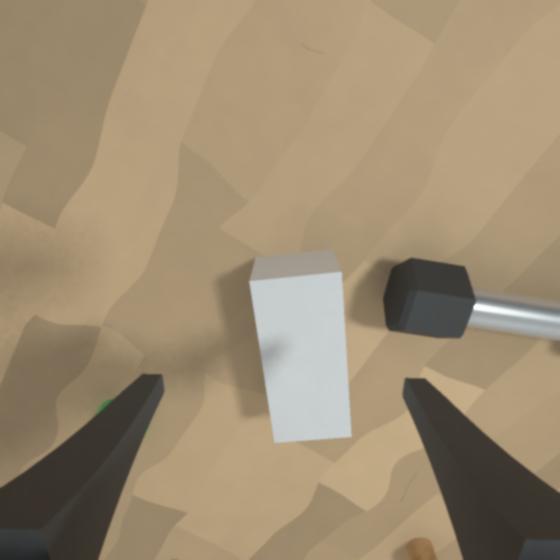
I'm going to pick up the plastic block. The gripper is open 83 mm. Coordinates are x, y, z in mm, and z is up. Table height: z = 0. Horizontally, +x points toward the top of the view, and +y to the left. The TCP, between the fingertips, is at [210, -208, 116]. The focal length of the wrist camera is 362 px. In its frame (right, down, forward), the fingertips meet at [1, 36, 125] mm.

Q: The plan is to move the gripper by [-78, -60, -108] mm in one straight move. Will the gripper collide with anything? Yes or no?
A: Yes

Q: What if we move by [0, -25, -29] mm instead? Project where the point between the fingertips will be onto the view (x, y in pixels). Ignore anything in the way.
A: [342, 341]

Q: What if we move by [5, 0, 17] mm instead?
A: [282, 406]

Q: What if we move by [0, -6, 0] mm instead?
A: [299, 384]
